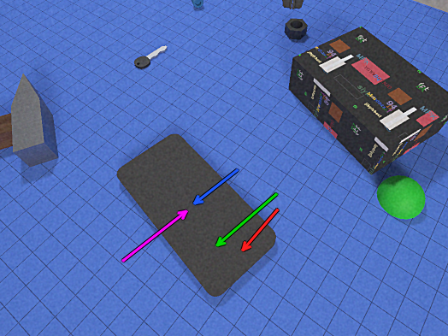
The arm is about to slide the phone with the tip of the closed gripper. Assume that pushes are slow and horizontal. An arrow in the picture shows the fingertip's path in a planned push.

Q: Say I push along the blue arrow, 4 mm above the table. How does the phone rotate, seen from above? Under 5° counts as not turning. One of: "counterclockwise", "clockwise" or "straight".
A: straight

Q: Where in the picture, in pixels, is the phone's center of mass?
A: (192, 204)

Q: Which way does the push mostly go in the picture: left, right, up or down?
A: left
